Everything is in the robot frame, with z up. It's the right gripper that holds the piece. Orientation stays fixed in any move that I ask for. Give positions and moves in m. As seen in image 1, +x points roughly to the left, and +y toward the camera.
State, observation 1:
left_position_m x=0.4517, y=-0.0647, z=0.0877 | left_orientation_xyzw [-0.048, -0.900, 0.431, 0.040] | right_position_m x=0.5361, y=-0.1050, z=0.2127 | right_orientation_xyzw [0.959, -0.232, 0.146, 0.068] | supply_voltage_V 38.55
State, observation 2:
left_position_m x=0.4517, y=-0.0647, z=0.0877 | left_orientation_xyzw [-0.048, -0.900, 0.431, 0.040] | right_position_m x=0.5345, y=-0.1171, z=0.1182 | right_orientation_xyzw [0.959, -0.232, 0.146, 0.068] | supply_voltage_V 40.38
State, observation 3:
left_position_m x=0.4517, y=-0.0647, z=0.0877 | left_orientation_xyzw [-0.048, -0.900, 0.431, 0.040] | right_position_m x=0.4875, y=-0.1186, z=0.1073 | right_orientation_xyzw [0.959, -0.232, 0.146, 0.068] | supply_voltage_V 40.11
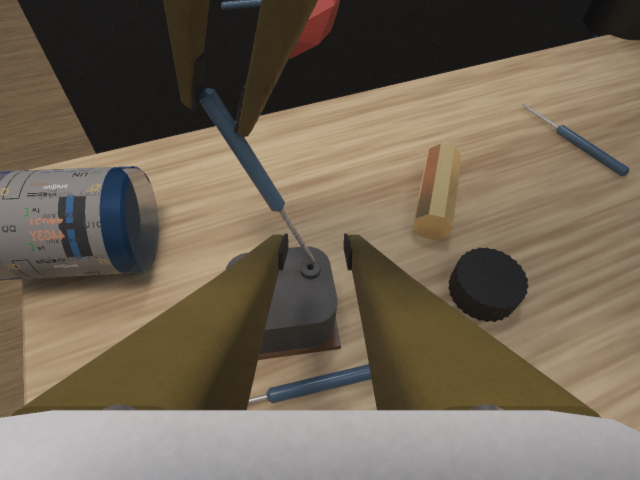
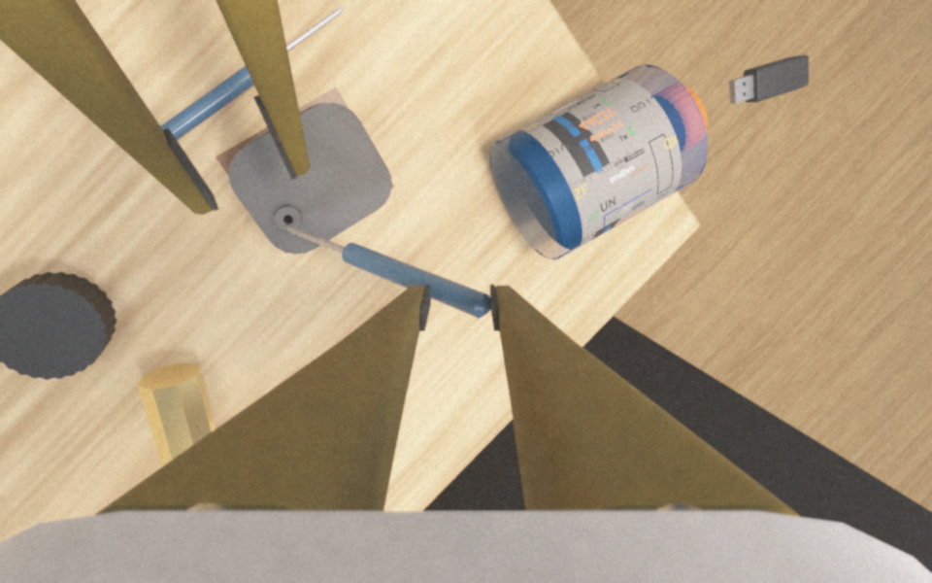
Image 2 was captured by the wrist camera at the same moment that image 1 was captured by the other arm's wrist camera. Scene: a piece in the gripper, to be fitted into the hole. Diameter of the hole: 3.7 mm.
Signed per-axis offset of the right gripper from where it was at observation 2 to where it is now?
x=-0.0470, y=-0.0015, z=-0.0109

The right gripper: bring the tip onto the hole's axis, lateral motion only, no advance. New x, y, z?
x=0.4902, y=-0.1172, z=0.1073

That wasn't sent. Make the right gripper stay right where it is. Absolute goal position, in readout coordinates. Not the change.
x=0.4875, y=-0.1186, z=0.1073
